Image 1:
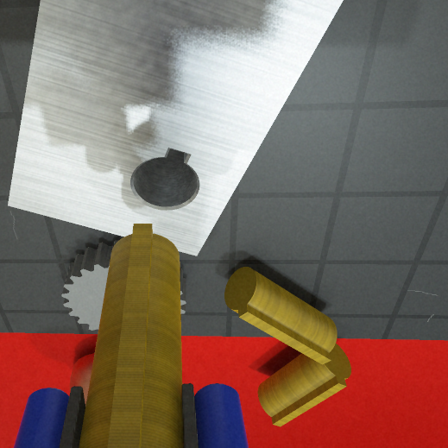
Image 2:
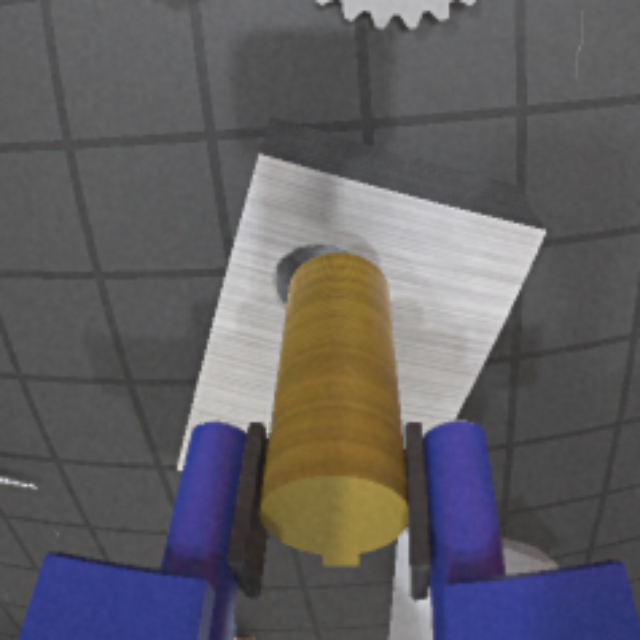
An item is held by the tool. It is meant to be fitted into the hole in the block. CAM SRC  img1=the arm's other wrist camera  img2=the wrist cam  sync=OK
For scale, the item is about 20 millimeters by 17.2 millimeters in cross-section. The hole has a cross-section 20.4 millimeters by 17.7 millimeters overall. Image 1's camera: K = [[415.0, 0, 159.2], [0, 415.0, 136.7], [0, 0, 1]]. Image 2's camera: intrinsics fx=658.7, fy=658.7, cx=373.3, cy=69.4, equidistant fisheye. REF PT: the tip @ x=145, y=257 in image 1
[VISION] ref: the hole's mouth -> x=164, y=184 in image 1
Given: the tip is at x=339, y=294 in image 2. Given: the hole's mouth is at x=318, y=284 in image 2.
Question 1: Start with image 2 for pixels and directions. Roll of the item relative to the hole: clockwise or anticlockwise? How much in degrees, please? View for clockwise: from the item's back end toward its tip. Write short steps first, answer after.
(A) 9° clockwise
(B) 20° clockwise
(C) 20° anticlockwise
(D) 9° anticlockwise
Across its tip, its midline runs from x=289, y=295 to x=389, y=292
Matched to the hole, that would run from x=290, y=281 to x=386, y=305
So it's rolled about 20° anticlockwise
Answer: C
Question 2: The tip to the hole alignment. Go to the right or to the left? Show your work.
Tip at x=339, y=294, hole at x=318, y=284
Gap along the axis ≈ 17.8 mm
Pushed straight in, it lands at x=337, y=245
Its miss has a component of 19.1 px to the right
Scale that way ≈ 5.06 px/mm
Offset = 19.1 / 5.06 = 3.8 mm
Answer: Left
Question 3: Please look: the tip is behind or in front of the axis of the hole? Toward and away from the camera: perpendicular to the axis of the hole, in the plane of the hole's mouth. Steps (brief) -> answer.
Image 2: tip at x=339, y=294, hole at x=318, y=284
Image 1: tip at x=145, y=257, hole at x=164, y=184
Let g be the gap along the axis, d the offset away from image 2's camera, and s the offset to the right in image 2
s ≈ 3.8 mm
In image 2 it looks 1.5 mm out along the axis: 0.53 g + 0.85 d - 0.02 s = 1.5
In image 1 it looks 18.5 mm out along the axis: 0.65 g - 0.76 d + 0.01 s = 18.5
Solving: g = 17.7 mm, d = -9.2 mm
Answer: In front
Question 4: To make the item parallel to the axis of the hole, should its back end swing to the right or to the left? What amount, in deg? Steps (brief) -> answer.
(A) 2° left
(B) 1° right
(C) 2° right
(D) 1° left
Tip at x=339, y=294
30 mm back along its center line: x=336, y=420
If it were straight, that would be at x=343, y=412
The difference has a component of 6.7 px to the left
At about 7.55 px/mm, that's 6.7 / 7.55 = 0.9 mm
Its back end leans asin(0.9 / 30) = 2° that way, so its tip points to the right
Answer: C
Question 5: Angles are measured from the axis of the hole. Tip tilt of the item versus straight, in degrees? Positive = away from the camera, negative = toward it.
-3°
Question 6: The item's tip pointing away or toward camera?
toward
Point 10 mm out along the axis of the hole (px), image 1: x=163, y=210
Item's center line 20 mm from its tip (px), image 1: x=140, y=330
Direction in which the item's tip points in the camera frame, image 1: [0.03, -0.51, 0.86]
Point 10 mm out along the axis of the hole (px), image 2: x=318, y=312
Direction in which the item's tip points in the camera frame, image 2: [-0.03, -0.28, 0.96]
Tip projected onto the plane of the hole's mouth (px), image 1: x=150, y=208
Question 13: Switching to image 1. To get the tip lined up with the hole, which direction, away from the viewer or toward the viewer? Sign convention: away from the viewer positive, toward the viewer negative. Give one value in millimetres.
-9.3
